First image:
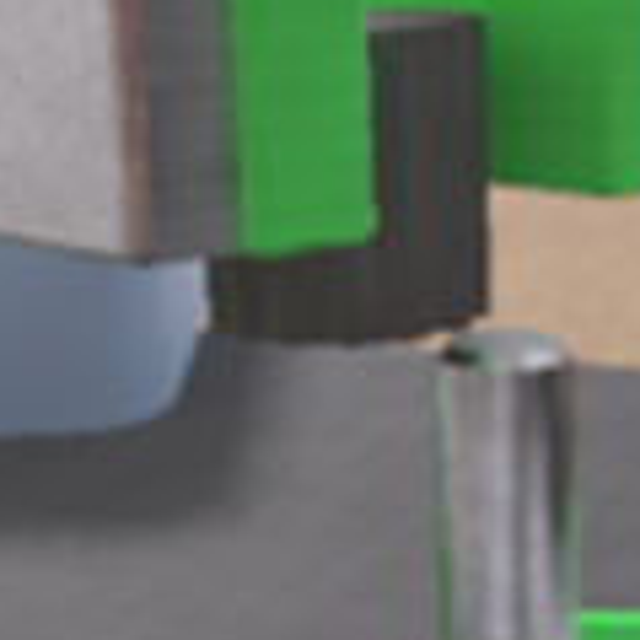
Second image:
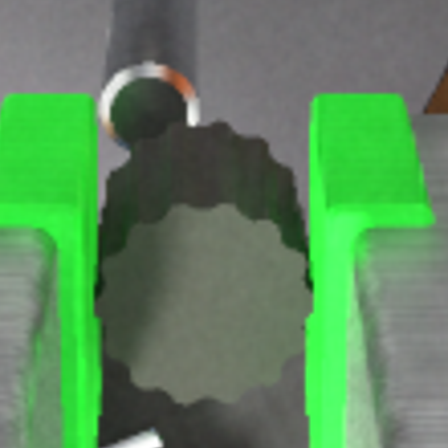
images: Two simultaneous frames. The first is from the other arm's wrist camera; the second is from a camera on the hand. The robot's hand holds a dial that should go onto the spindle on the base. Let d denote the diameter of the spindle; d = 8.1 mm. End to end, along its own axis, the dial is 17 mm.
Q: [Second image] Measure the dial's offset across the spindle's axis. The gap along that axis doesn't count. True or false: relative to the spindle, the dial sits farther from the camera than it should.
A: True
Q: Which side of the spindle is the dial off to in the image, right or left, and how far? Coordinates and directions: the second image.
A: Right, 4 mm
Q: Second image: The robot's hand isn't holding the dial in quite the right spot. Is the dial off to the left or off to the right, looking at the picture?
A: It's off to the right.
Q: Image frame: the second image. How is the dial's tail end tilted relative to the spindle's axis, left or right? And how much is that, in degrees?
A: 1° right
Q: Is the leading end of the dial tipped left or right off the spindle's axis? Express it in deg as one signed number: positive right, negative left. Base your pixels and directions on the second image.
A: -1
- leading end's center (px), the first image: (349, 315)
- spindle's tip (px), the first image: (503, 339)
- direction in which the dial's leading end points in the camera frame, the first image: [0.04, 0.97, 0.26]
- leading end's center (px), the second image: (201, 214)
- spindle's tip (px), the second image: (148, 113)
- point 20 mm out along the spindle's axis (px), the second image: (143, 215)
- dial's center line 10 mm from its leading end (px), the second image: (203, 265)
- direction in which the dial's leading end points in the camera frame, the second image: [-0.02, -0.28, 0.96]
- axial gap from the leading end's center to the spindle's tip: 1 mm
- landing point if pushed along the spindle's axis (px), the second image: (201, 209)
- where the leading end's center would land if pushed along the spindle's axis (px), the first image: (350, 331)
